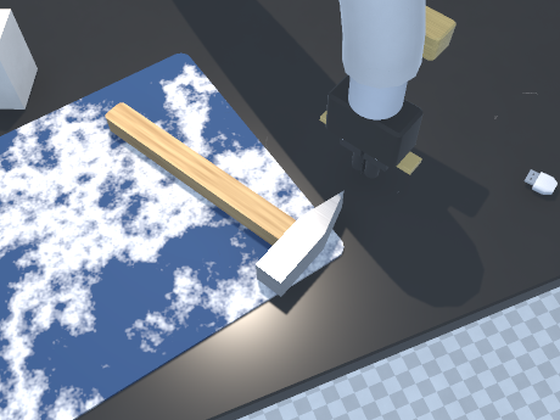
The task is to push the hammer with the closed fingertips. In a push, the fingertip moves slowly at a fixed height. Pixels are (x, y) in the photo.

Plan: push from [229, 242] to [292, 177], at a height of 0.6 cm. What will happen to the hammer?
It slides, and turns clockwise by about 60° (seen from above).
